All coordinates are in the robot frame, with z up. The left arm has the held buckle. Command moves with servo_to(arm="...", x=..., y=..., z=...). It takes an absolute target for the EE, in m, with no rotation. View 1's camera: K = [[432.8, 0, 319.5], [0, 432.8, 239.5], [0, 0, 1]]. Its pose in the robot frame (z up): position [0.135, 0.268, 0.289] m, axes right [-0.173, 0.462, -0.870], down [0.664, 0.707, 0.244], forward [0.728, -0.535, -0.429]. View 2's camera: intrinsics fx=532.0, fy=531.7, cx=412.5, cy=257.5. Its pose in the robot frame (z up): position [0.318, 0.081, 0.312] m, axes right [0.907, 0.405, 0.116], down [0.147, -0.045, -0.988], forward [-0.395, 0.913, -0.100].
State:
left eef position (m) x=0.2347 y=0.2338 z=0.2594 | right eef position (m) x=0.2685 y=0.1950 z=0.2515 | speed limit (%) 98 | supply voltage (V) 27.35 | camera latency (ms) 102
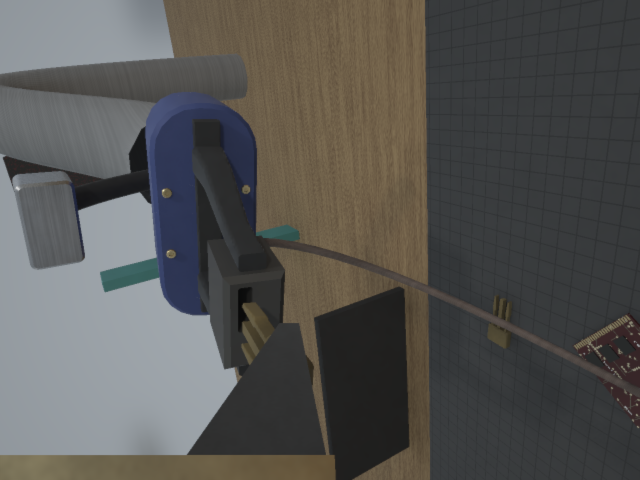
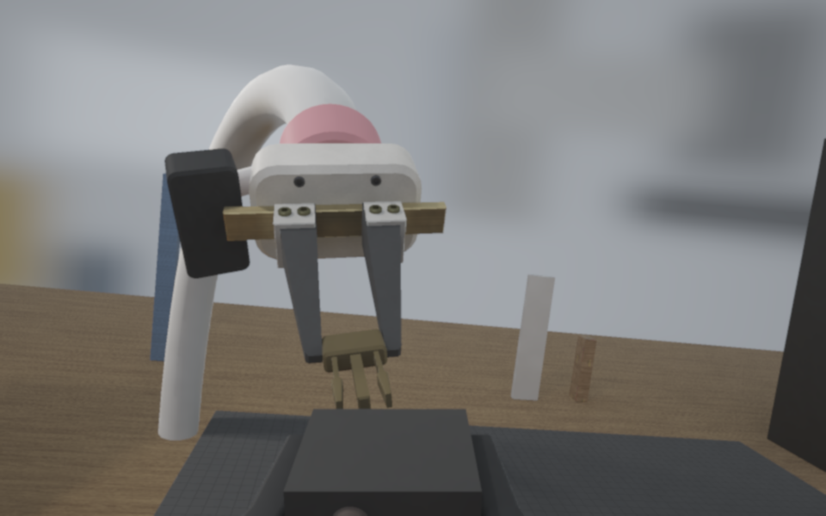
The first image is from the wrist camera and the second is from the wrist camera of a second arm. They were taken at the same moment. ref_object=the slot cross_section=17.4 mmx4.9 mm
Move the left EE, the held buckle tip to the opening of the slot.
servo_to(arm="left", x=0.2402, y=0.2250, z=0.2568)

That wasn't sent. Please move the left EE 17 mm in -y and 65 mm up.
servo_to(arm="left", x=0.2347, y=0.2168, z=0.3244)
